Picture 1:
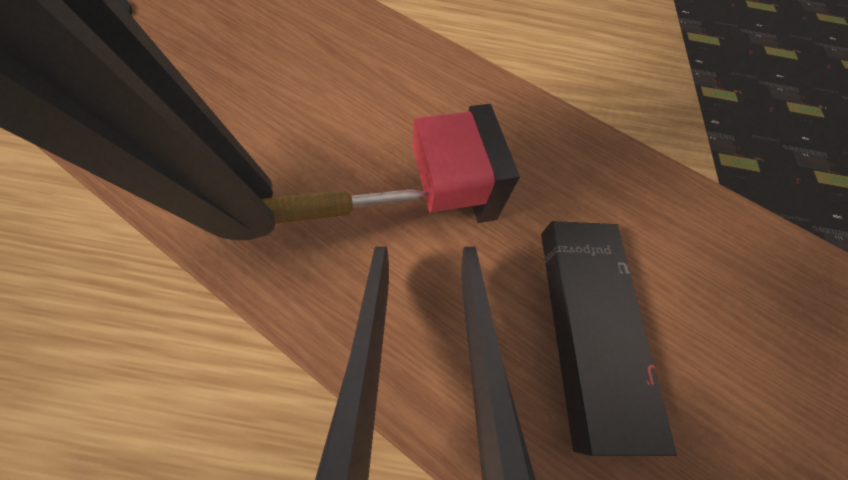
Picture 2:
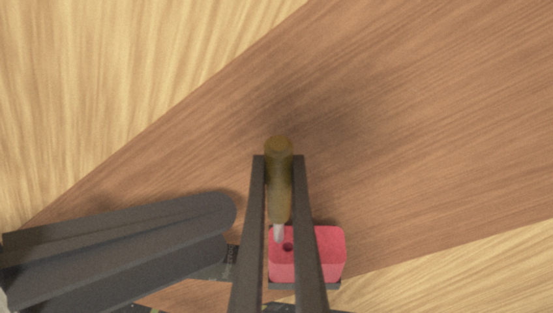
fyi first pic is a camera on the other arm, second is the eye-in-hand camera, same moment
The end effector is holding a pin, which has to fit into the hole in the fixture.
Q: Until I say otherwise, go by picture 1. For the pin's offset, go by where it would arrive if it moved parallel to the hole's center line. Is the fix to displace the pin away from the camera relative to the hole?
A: Yes
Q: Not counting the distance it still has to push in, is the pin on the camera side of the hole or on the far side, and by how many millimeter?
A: On the camera side, 1.6 mm.
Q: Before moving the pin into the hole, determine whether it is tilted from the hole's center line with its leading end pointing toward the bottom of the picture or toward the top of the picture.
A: down
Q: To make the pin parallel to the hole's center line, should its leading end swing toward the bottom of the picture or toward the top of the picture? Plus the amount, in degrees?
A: up, 2°
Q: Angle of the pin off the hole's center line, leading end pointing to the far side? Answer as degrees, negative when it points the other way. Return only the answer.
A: 4
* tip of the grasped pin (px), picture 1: [429, 193]
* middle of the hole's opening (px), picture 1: [427, 182]
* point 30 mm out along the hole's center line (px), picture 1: [362, 191]
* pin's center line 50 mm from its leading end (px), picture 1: [317, 205]
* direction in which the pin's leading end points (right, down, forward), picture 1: [0.96, -0.14, 0.23]
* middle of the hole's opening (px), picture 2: [287, 246]
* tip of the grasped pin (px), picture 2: [278, 243]
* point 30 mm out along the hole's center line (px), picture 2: [289, 219]
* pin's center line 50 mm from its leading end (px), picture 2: [278, 202]
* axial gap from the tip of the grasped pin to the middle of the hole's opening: 0.2 mm
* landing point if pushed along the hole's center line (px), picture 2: [278, 243]
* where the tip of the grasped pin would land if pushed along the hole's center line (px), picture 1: [429, 193]
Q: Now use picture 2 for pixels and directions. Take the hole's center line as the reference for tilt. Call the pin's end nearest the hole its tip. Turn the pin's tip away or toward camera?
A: toward
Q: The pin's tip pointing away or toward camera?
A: away
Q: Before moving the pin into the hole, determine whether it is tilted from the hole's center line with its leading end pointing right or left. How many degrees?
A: 0°
